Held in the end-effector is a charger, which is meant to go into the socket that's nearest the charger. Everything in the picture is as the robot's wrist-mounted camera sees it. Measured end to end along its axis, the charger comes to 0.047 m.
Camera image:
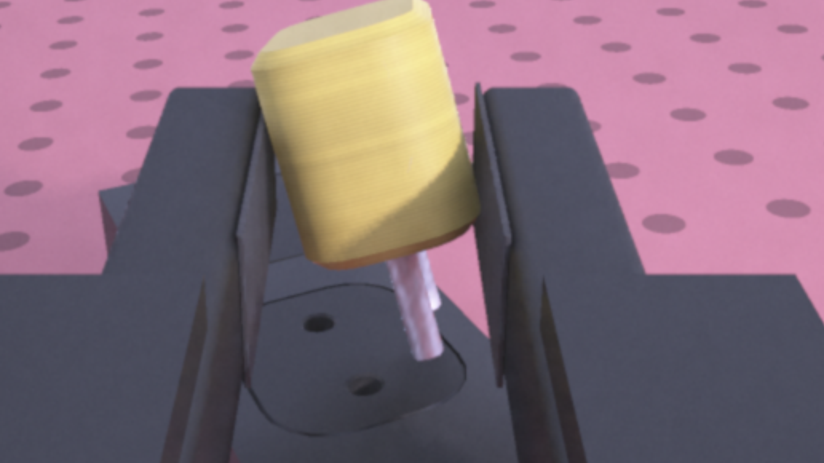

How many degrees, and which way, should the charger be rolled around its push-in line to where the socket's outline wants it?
23° counterclockwise.

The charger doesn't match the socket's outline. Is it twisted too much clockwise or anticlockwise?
clockwise

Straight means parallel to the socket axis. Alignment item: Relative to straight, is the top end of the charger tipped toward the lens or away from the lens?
The top end is tipped 12° away from the lens.

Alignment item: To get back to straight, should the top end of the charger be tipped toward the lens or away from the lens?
The top end should be tipped 12° toward the lens.

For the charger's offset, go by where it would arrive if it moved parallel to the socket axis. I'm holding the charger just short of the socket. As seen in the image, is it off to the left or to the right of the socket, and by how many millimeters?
To the right, 13 mm

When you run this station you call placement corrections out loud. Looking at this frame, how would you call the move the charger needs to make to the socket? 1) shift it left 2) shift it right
1

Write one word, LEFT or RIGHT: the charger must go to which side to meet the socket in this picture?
LEFT

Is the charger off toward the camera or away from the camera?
toward the camera

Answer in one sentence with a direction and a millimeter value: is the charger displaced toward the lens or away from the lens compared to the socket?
It is displaced 6 mm toward the lens.

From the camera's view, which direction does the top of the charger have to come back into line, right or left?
Right

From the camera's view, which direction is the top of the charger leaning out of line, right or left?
Left

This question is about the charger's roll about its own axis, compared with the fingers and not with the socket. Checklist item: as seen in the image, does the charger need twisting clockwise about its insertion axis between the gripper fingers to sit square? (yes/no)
No
